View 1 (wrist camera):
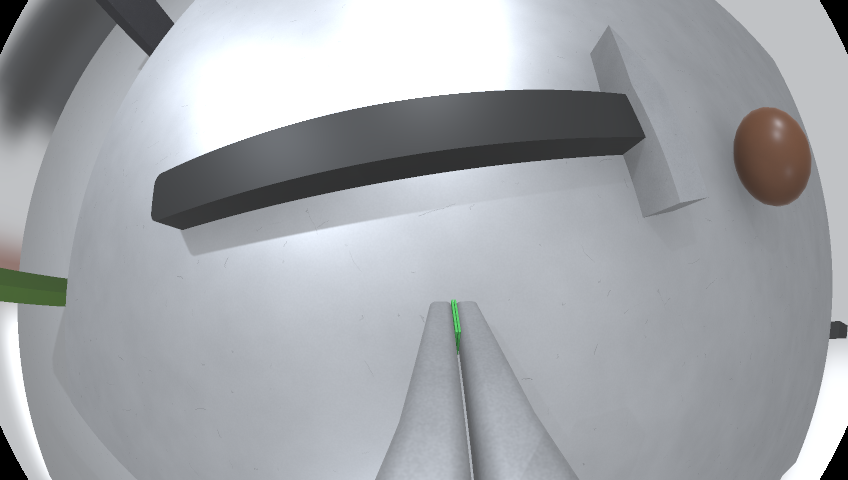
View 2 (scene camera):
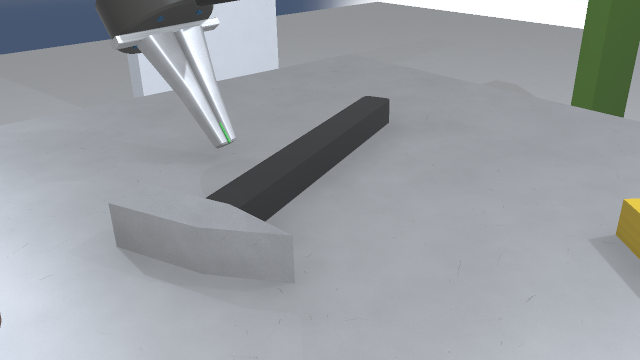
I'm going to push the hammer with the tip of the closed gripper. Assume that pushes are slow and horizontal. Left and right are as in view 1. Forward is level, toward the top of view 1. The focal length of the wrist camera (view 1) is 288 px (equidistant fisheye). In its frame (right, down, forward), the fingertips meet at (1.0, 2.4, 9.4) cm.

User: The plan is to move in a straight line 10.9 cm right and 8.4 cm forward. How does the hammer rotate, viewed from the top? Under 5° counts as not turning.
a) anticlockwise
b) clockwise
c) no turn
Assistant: a

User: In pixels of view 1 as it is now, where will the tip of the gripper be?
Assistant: (650, 126)

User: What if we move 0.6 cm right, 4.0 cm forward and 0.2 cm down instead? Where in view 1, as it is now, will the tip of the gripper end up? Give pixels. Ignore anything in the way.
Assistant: (468, 198)

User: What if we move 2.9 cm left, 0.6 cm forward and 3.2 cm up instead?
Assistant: (339, 294)

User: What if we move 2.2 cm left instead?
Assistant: (388, 311)
